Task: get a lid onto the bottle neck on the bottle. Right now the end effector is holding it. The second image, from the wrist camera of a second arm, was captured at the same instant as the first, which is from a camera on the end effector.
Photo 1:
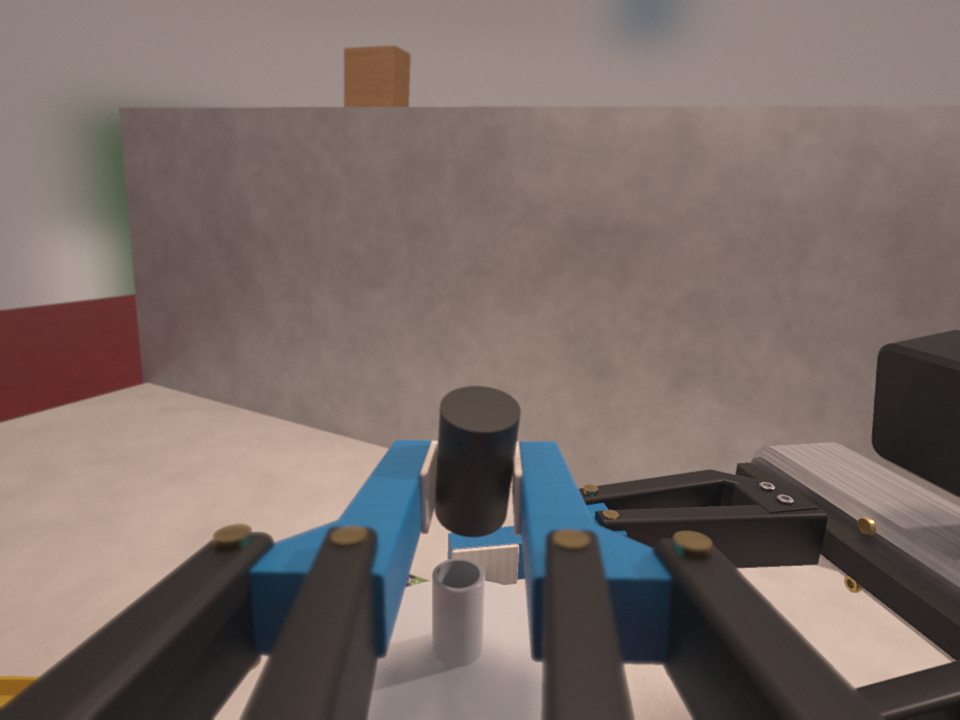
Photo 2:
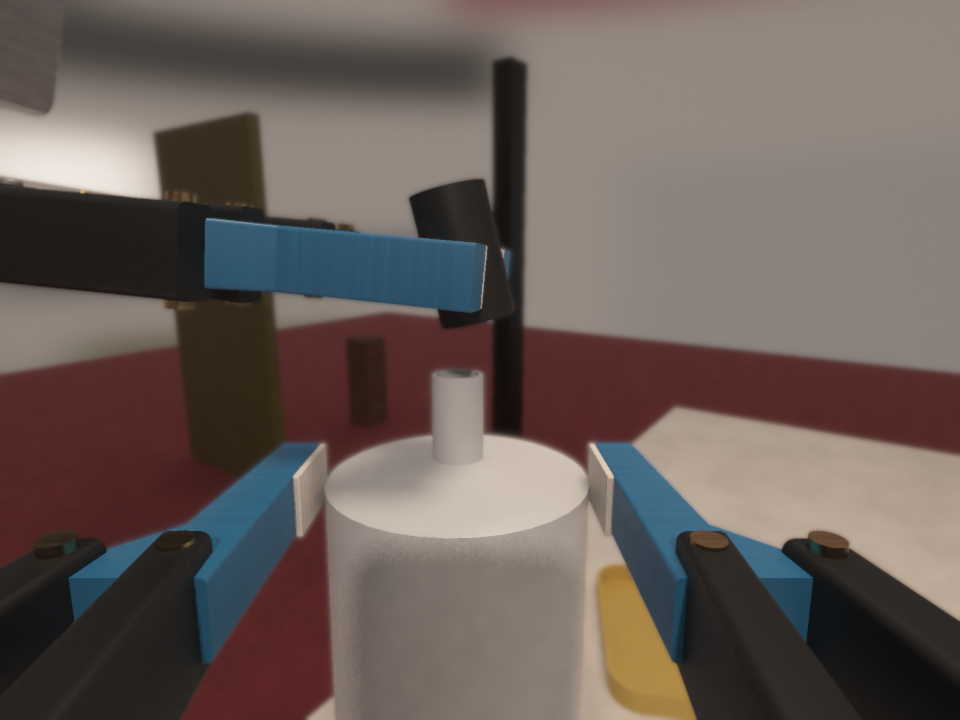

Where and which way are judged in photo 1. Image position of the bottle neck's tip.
(458, 573)

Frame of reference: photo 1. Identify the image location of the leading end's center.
(470, 510)

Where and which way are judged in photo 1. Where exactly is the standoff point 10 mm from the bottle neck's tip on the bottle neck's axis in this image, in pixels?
(459, 530)

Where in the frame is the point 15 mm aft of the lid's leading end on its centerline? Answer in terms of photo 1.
(476, 453)

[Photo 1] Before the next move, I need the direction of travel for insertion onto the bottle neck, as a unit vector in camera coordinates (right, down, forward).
[-0.02, 0.97, 0.26]

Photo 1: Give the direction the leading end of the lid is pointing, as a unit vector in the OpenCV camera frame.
[-0.08, 0.88, 0.47]

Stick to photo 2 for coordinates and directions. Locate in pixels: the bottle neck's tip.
(457, 373)

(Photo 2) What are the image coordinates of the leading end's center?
(478, 319)

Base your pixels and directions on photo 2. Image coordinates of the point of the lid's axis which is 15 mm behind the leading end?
(460, 245)

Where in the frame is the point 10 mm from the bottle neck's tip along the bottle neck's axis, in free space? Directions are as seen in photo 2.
(457, 326)

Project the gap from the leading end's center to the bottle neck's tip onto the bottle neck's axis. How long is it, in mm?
11.7 mm

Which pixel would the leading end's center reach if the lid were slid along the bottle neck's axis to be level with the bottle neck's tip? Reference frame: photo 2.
(478, 376)

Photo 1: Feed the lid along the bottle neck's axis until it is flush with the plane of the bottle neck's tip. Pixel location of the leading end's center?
(470, 559)

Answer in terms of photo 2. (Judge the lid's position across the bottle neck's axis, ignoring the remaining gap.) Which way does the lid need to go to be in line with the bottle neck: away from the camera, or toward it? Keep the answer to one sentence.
It needs to go away from the camera.

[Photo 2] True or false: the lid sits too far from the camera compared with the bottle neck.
False

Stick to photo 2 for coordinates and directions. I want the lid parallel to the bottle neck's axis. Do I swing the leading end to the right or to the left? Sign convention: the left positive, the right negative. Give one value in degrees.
14

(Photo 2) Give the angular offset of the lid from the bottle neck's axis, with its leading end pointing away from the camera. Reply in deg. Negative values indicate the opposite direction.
0

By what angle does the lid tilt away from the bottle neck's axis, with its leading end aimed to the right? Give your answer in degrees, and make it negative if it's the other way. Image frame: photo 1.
-3

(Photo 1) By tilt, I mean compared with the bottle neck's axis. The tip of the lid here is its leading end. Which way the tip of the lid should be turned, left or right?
It should be turned to the right.
